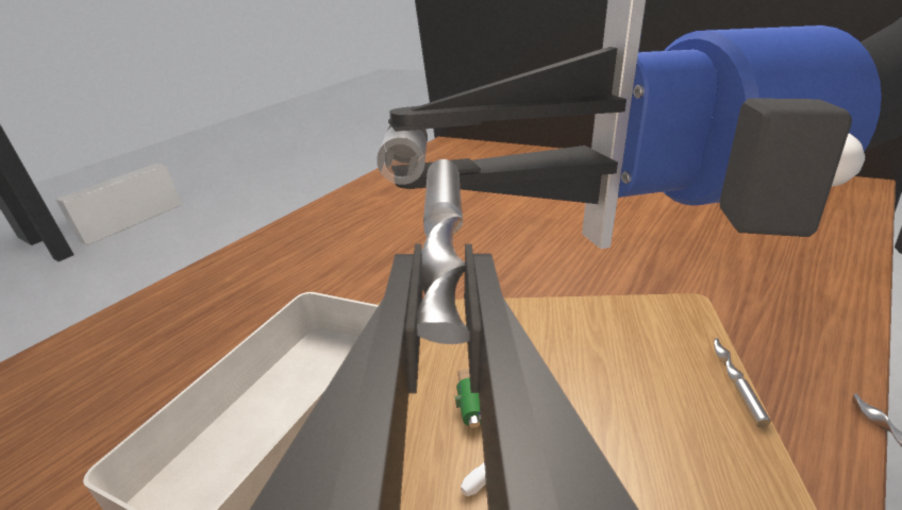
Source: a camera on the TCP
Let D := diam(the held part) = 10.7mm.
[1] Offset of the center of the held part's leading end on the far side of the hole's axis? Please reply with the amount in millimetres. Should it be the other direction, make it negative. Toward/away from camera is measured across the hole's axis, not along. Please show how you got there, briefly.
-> Leading end at (443, 173), hole at (400, 161)
Gap along the axis ≈ 4.5 mm
Pushed straight in, it lands at (443, 169)
Its miss has a component of 2.6 px further from the camera
Scale that way ≈ 2.79 px/mm
Offset = 2.6 / 2.79 = 0.9 mm
Answer: +0.9
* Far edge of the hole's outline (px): (399, 176)
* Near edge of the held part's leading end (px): (444, 161)
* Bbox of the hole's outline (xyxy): [384, 145, 417, 177]
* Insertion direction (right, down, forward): [-0.01, -0.45, 0.89]
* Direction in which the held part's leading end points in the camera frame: [-0.01, -0.45, 0.89]
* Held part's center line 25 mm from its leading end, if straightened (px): (443, 199)
